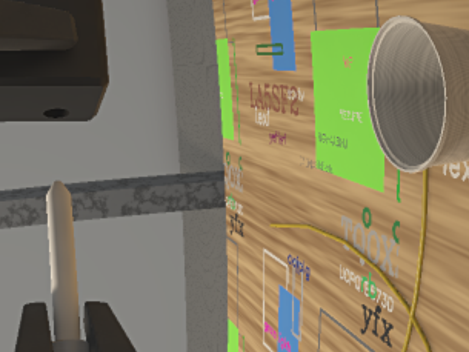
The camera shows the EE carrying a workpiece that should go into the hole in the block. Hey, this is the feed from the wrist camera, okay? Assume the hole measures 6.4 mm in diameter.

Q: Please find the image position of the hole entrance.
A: [56, 113]

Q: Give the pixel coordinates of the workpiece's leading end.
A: [57, 182]

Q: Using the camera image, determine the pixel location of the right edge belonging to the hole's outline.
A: [69, 112]

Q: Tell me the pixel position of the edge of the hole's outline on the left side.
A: [43, 113]

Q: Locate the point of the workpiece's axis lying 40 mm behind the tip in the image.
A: [67, 341]

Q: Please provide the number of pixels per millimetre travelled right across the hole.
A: 4.1

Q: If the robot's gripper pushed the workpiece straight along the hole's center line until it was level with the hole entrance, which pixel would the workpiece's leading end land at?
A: [54, 119]

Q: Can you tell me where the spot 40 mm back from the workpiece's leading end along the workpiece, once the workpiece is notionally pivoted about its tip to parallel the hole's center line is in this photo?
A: [63, 346]

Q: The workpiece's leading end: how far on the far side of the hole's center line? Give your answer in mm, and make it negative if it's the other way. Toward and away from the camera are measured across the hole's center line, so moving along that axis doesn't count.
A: 4.3

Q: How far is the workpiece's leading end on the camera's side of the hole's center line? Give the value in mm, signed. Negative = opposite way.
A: -4.3

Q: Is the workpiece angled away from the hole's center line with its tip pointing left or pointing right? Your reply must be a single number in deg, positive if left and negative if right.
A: 1

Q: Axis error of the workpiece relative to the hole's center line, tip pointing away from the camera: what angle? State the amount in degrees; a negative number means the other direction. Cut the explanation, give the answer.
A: 11
